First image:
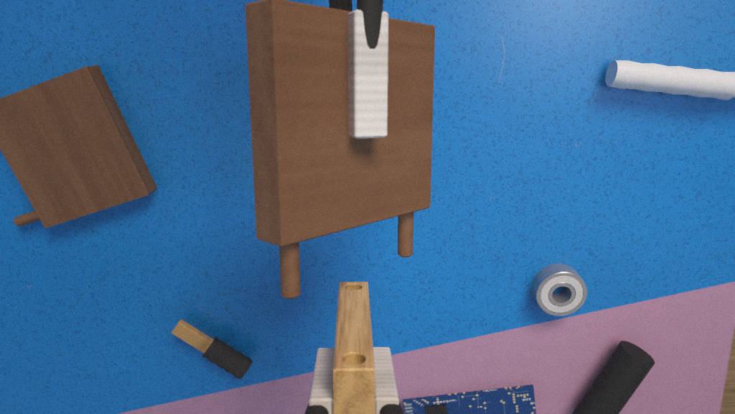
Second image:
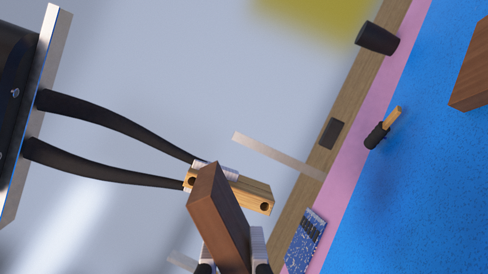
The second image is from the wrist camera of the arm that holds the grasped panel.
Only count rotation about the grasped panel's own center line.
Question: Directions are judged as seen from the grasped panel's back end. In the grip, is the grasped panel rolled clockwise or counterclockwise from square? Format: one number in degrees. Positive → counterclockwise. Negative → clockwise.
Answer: 25.9

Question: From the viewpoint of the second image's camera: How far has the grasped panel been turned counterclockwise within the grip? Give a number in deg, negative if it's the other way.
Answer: 25.9

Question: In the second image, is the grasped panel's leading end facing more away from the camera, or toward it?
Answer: Away
